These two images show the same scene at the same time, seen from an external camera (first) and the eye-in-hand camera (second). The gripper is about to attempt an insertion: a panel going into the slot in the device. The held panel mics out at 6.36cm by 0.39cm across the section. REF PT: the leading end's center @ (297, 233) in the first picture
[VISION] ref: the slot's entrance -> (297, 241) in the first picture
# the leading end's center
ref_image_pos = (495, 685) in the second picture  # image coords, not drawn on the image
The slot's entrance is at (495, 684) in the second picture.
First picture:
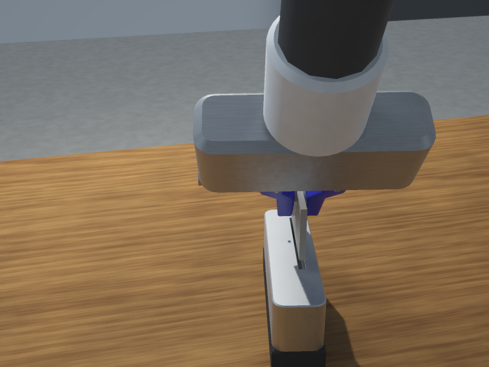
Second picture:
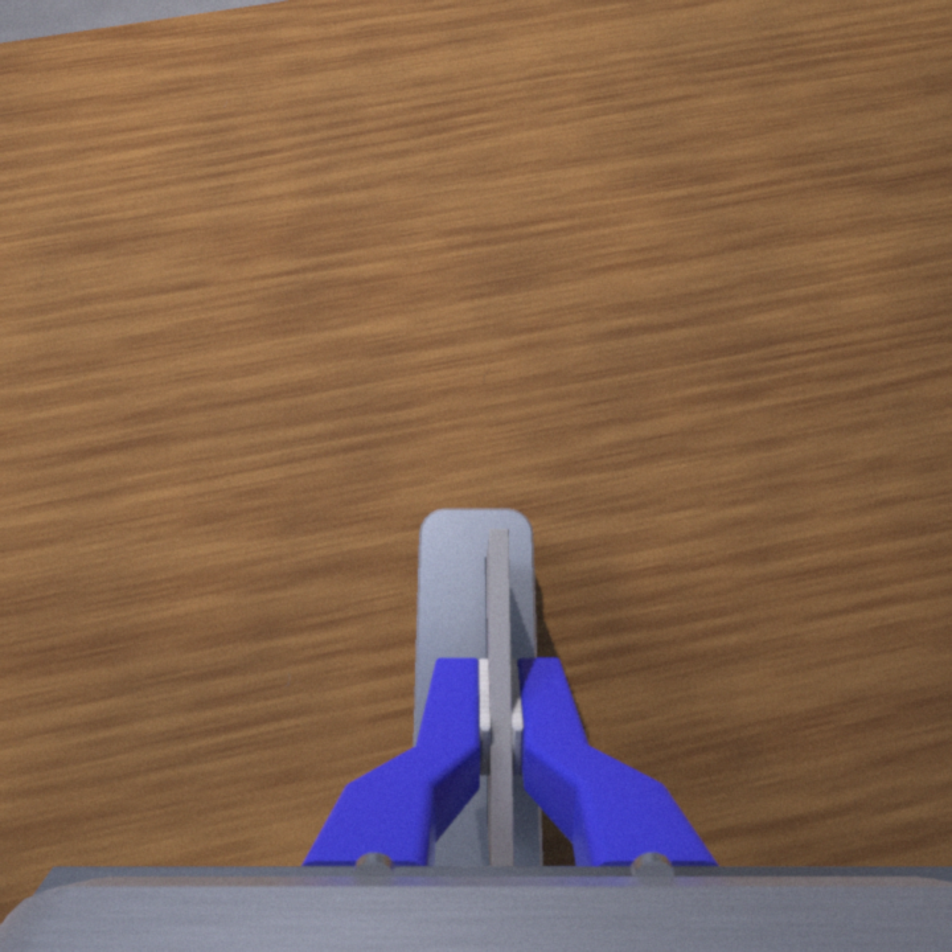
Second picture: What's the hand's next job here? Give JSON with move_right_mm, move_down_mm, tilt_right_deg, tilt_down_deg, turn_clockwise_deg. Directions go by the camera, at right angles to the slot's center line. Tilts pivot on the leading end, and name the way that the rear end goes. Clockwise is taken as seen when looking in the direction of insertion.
{"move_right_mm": 0.2, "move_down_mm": 0.0, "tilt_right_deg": 0, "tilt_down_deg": 0, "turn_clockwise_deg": 0}
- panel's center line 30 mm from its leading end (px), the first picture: (298, 193)
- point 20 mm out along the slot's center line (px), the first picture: (297, 215)
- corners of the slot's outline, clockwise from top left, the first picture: (289, 217), (295, 217), (305, 268), (298, 269)
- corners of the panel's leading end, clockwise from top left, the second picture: (486, 554), (501, 554), (505, 833), (487, 833)
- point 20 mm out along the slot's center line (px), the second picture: (497, 689)
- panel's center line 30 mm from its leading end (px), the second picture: (499, 695)
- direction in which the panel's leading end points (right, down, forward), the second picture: [0.00, 0.29, 0.96]
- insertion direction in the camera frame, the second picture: [0.00, 0.29, 0.96]
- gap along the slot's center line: 6.4 mm
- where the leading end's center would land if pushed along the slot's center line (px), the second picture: (494, 684)
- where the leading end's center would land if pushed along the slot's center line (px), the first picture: (296, 241)
